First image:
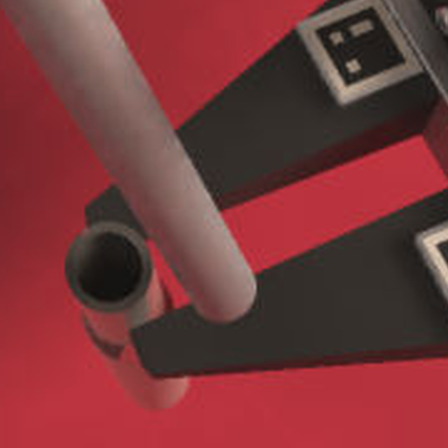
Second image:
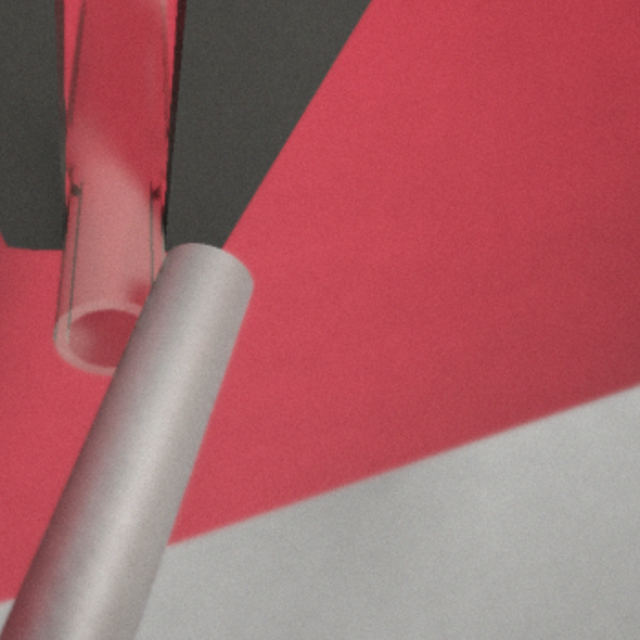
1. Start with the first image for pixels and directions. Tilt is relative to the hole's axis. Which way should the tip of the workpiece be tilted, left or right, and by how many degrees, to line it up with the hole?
Left, 13.6 degrees

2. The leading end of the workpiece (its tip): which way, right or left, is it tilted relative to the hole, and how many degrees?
Right, 13.6°

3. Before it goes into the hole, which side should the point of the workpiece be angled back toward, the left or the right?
It should be angled back toward the left.

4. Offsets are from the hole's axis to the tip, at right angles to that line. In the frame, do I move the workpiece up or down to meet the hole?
up

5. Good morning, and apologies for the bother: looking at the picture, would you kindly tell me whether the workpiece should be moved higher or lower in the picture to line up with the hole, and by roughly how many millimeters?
Higher, by 4.8 mm

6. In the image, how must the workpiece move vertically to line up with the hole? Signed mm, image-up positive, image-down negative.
+4.8 mm

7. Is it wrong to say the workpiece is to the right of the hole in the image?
No

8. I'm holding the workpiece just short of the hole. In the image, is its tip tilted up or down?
Down

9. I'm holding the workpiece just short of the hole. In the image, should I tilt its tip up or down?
Up

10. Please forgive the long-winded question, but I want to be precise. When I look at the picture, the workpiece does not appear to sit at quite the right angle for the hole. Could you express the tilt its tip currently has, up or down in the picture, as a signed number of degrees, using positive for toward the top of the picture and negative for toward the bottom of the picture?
-15.4°
